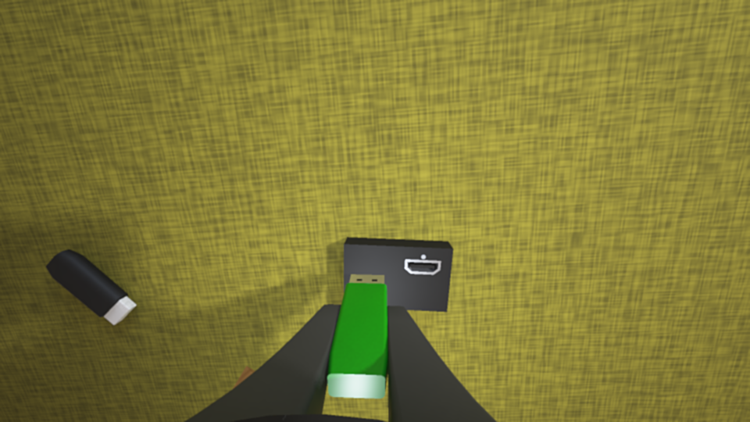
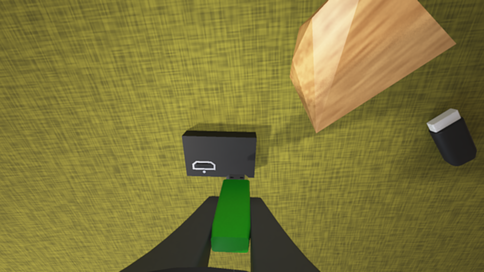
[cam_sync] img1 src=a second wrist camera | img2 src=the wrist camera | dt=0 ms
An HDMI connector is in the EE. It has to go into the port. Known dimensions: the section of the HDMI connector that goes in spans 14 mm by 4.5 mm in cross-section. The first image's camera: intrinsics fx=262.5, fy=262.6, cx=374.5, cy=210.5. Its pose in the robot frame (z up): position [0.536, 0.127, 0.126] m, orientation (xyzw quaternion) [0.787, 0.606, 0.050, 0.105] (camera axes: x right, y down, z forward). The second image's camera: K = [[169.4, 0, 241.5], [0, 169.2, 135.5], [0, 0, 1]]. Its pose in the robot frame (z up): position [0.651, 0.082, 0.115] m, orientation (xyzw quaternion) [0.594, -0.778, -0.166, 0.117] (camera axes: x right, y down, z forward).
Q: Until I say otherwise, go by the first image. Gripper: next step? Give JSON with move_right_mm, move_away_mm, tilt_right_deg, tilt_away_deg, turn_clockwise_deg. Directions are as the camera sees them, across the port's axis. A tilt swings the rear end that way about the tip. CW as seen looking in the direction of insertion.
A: {"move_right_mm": 24.8, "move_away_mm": 2.2, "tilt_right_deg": -1, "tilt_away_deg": -5, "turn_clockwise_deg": 1}
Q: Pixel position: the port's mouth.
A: (422, 267)
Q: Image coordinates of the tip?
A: (367, 279)
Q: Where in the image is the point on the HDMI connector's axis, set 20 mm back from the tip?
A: (364, 310)
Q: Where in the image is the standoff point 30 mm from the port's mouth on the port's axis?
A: (433, 303)
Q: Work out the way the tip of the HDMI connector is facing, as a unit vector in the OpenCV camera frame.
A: [0.03, -0.31, 0.95]
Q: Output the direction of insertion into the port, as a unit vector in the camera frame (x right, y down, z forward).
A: [0.05, -0.23, 0.97]
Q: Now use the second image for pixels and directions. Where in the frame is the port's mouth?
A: (203, 165)
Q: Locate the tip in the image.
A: (237, 177)
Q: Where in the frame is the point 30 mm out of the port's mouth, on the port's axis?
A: (192, 194)
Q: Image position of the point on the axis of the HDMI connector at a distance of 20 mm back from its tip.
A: (235, 197)
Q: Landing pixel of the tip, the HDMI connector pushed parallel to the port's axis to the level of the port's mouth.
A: (238, 165)
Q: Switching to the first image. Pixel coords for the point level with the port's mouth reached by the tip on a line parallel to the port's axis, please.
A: (369, 265)
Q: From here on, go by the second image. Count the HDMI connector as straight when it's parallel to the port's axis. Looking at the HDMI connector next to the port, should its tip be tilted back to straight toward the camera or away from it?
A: Its tip should be tilted back toward the camera.
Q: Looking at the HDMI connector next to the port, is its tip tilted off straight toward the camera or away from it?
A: Its tip is tilted off away from the camera.
